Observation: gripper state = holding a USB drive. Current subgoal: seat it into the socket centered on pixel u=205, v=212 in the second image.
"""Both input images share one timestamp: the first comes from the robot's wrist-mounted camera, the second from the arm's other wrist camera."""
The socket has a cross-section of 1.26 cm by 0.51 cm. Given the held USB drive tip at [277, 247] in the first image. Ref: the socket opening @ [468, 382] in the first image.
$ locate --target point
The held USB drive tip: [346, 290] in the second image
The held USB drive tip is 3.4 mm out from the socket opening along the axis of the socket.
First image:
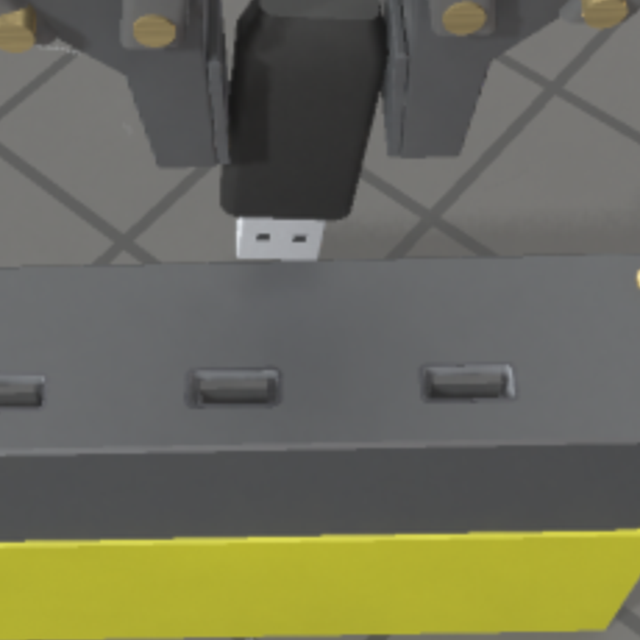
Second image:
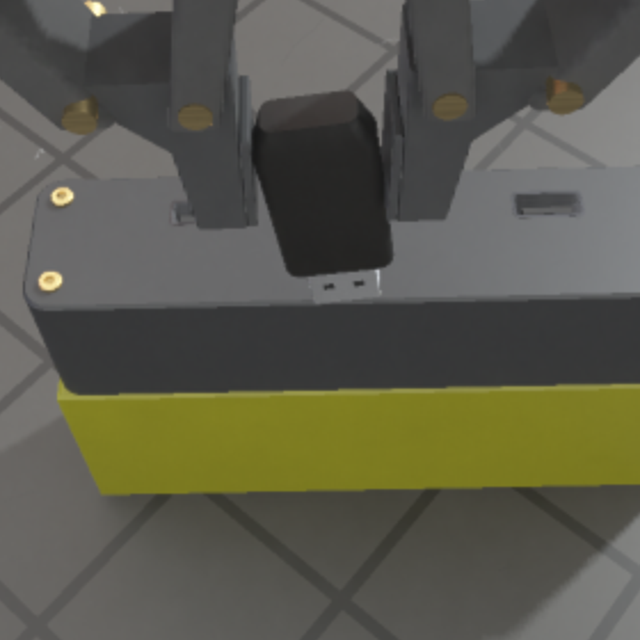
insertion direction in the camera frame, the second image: [0.02, 0.54, 0.84]
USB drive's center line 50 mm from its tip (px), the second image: [308, 111]
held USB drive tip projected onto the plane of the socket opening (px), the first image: [277, 260]
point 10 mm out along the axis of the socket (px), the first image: [476, 348]
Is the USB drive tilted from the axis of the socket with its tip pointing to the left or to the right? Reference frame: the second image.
right
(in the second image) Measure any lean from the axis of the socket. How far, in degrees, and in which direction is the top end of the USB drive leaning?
7° to the left
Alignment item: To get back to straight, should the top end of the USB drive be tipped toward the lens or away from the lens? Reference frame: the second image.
The top end should be tipped 2° away from the lens.
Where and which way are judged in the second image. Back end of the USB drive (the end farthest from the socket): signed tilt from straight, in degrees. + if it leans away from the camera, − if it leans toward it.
-2°
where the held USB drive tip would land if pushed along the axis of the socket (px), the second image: [346, 300]
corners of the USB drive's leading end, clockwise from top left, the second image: [313, 283], [378, 276], [380, 297], [314, 304]
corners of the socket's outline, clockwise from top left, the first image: [422, 367], [511, 365], [515, 397], [425, 399]
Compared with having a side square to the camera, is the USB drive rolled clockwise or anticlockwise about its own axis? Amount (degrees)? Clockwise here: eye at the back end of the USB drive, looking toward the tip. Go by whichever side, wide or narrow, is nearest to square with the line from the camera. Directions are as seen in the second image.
clockwise, 7 degrees
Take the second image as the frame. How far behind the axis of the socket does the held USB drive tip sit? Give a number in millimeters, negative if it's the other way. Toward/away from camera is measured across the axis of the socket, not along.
-22.9
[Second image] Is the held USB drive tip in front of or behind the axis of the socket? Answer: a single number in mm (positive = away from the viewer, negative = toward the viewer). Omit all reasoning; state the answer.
-22.9
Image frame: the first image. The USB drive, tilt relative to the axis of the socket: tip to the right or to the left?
left
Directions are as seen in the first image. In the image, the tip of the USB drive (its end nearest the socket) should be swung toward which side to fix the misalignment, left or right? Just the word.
right
